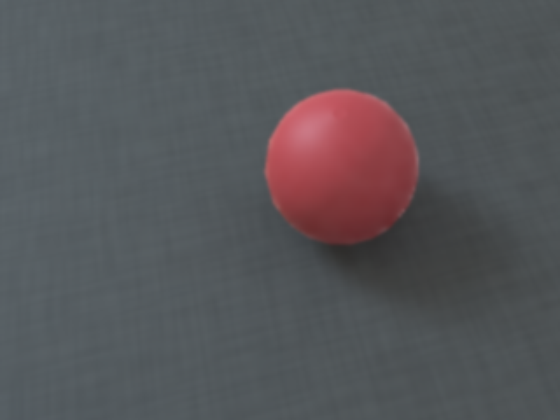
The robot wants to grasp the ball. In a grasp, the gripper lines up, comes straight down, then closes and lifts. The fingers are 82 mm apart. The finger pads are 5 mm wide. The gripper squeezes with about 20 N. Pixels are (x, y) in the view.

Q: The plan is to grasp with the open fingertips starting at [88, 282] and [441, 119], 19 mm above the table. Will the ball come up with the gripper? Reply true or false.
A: true
